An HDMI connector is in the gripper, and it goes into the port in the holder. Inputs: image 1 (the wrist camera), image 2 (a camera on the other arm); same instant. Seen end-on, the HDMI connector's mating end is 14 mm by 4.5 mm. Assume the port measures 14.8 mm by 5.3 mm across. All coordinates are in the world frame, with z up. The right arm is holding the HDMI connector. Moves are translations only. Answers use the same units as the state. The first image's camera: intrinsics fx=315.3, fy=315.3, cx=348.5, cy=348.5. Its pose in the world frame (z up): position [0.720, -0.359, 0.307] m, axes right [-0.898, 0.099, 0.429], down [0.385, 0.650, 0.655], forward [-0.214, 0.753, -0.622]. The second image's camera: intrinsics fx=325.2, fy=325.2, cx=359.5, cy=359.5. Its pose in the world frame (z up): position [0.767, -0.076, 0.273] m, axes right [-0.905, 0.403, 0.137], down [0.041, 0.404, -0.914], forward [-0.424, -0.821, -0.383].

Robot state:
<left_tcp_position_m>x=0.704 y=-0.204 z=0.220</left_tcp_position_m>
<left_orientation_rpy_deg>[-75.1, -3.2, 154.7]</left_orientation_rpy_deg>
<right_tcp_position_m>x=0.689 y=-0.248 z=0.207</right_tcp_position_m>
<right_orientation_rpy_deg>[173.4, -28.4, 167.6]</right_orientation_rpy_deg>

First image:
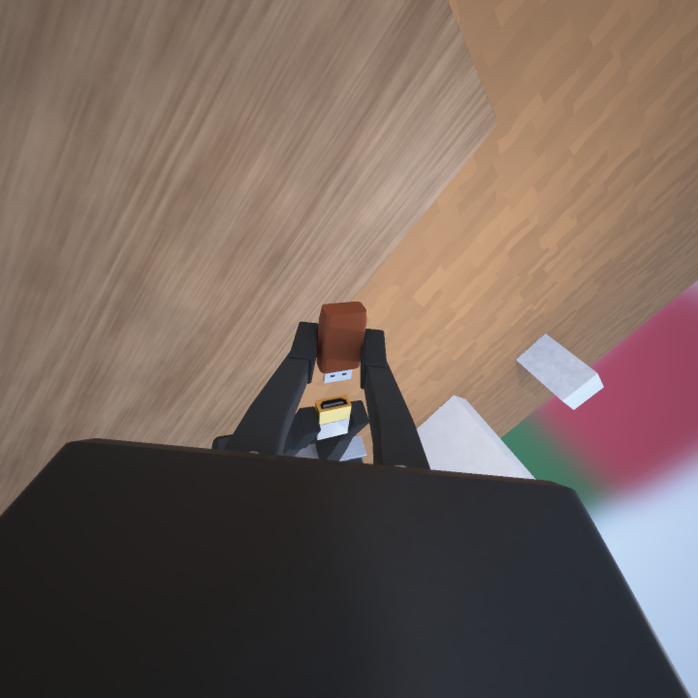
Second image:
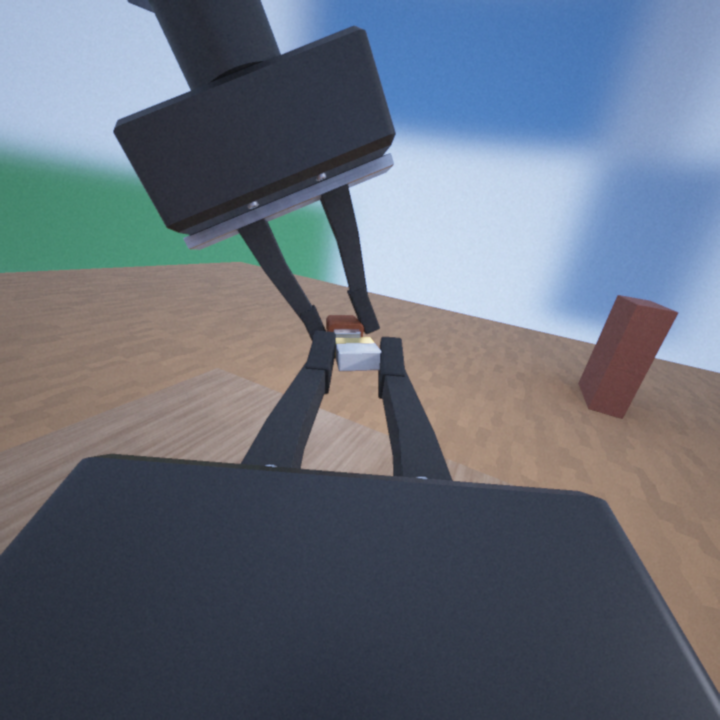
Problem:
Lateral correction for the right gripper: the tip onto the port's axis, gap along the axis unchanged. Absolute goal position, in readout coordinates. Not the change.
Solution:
x=0.689 y=-0.248 z=0.207
